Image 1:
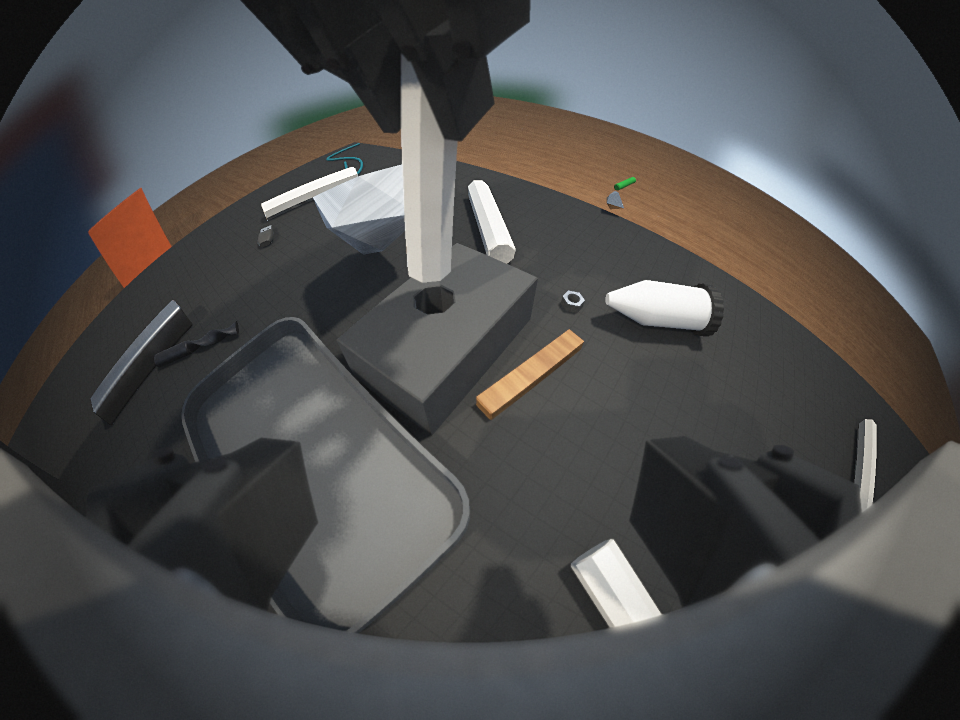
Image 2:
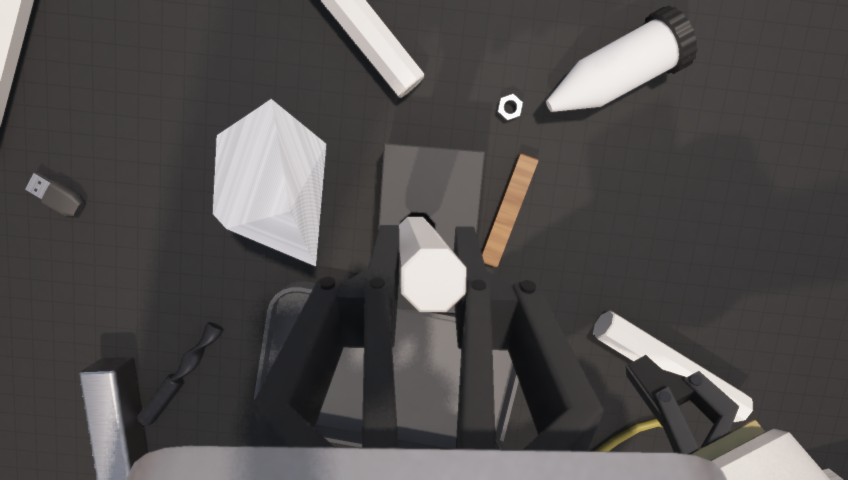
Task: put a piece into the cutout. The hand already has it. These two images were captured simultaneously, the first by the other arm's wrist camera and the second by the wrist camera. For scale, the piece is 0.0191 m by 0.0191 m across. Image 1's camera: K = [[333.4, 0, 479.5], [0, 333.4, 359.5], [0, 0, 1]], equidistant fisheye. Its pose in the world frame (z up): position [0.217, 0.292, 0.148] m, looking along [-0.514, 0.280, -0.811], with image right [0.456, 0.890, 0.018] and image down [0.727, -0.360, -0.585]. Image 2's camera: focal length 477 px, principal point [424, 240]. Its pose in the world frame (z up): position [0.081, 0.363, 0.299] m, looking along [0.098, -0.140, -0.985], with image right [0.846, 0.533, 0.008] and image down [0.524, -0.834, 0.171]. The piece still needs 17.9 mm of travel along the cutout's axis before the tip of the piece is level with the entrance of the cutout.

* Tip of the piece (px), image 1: [428, 269]
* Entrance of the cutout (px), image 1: [434, 298]
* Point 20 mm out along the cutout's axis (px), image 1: [430, 267]
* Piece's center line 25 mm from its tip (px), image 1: [428, 223]
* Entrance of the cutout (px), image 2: [417, 230]
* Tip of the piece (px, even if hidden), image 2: [414, 234]
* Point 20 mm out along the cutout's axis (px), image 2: [417, 235]
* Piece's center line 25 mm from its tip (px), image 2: [417, 241]
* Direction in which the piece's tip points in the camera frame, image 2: [-0.07, -0.13, 0.99]
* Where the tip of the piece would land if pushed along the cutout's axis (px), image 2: [415, 229]
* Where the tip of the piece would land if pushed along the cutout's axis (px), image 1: [432, 297]

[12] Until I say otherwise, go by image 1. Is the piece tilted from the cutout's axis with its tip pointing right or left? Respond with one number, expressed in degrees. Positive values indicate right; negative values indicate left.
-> -4

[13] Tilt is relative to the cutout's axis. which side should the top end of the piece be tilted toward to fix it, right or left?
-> left

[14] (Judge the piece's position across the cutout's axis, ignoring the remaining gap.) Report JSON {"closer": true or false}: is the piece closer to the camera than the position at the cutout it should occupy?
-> {"closer": false}

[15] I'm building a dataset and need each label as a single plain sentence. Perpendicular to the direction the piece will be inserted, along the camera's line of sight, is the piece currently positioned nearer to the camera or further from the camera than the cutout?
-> It is positioned further from the camera.

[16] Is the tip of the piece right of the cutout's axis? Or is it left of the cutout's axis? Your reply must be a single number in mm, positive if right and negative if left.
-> -0.9

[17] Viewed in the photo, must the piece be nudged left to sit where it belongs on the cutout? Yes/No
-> No
